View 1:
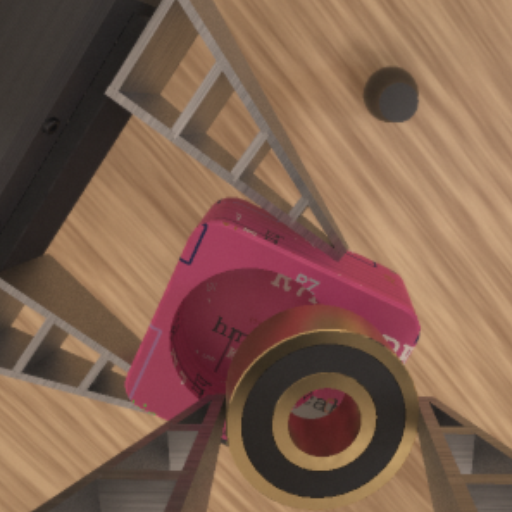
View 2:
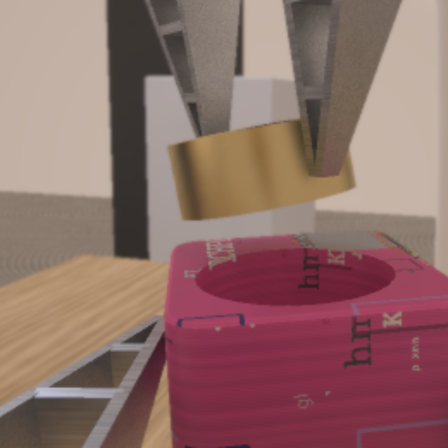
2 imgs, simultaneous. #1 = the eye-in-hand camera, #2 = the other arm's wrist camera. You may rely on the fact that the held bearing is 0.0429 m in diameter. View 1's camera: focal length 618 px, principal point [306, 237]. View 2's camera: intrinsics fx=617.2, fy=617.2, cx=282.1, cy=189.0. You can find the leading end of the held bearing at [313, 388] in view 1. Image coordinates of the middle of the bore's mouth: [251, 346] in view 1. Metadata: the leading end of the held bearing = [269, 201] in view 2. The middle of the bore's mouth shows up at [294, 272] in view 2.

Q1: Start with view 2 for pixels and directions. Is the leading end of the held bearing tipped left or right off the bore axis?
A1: right
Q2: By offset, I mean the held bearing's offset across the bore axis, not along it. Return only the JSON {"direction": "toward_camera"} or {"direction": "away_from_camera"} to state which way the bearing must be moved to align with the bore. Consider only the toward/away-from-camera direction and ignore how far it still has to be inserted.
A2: {"direction": "toward_camera"}
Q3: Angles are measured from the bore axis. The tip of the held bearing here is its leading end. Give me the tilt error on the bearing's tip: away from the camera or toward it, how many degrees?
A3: Toward the camera, 4.6°
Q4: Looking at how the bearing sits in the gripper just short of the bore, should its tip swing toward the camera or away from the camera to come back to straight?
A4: Its tip should swing 4.6° away from the camera.
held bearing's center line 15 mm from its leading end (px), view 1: [322, 417]
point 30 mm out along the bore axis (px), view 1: [237, 407]
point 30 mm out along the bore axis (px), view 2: [290, 136]
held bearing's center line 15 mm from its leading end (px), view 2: [257, 140]
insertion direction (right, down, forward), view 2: [0.03, 0.99, 0.15]
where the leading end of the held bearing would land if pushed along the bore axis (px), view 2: [271, 254]
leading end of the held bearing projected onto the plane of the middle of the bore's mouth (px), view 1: [313, 362]
